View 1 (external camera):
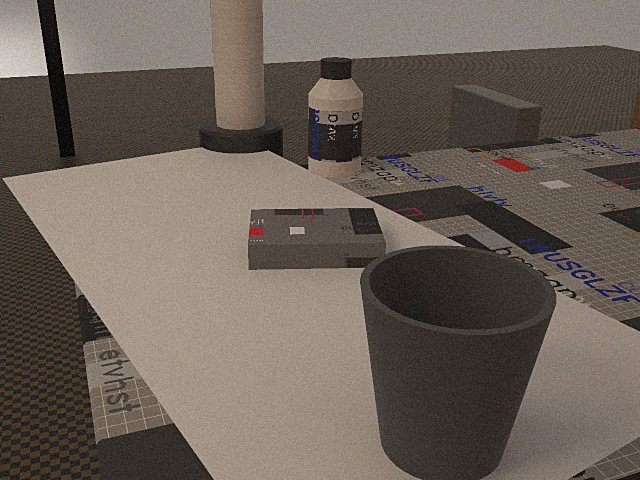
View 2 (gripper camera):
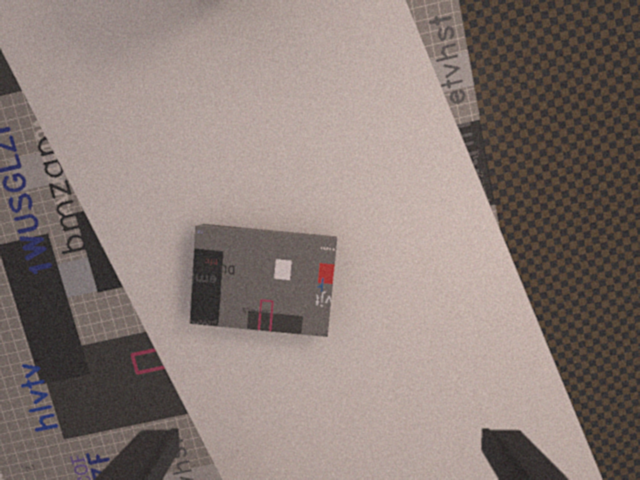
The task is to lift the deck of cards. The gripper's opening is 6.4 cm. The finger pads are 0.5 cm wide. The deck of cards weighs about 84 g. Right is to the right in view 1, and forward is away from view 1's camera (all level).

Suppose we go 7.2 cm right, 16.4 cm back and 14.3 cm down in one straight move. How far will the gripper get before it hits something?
About 21.7 cm
